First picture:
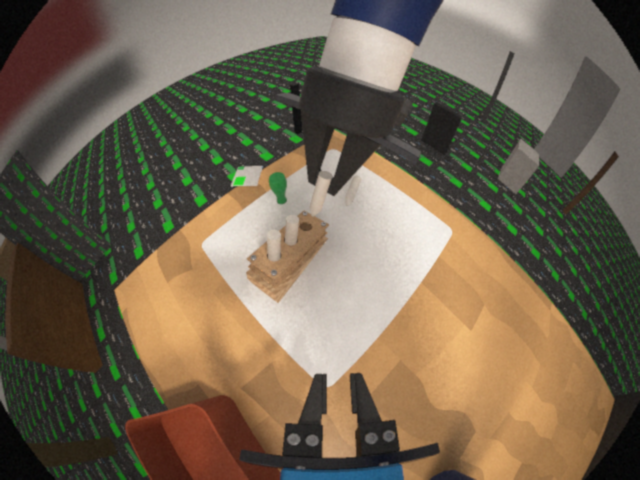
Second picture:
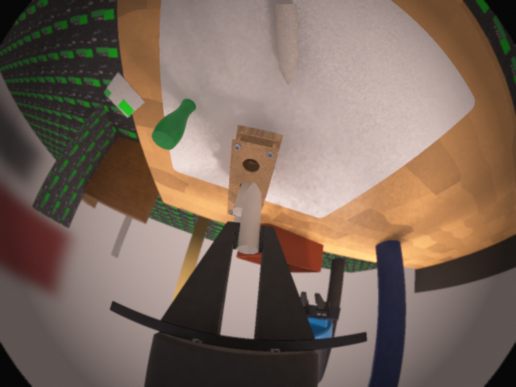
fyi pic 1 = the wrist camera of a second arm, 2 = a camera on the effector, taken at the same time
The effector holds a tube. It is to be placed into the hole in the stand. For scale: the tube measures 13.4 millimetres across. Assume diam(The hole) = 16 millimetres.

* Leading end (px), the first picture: (313, 215)
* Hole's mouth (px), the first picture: (305, 226)
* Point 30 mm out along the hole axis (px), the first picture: (308, 207)
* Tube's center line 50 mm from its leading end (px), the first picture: (323, 181)
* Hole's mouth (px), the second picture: (250, 165)
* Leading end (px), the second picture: (254, 184)
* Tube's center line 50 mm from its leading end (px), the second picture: (248, 238)
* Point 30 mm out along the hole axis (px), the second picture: (243, 188)
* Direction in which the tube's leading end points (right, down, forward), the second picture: [0.05, -0.73, 0.68]
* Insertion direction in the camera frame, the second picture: [0.17, -0.69, 0.70]
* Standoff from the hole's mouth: 22.5 mm
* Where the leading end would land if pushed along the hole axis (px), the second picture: (258, 167)
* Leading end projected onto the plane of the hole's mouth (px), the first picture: (310, 229)

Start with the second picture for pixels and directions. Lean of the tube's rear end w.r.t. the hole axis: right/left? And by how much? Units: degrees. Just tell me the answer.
Right, 7°

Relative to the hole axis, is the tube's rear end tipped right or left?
Right

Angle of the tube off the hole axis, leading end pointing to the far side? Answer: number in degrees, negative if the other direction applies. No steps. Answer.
-1

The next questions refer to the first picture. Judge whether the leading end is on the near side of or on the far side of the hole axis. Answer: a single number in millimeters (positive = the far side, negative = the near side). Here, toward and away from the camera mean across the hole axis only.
-3.7

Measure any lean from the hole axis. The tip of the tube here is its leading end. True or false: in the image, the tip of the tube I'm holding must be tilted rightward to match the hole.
True
